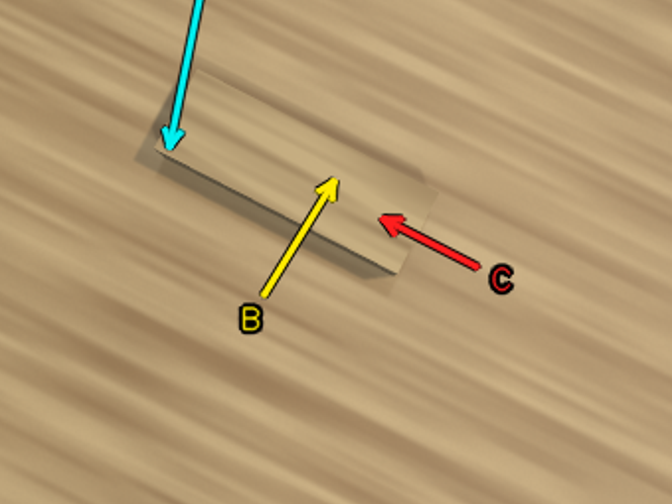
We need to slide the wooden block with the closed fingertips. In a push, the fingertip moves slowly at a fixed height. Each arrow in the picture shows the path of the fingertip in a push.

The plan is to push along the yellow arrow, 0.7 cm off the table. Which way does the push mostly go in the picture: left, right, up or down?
up

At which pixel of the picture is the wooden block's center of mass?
[297, 174]

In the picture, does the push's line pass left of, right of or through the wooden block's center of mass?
Right of it

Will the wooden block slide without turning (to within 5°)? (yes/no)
no
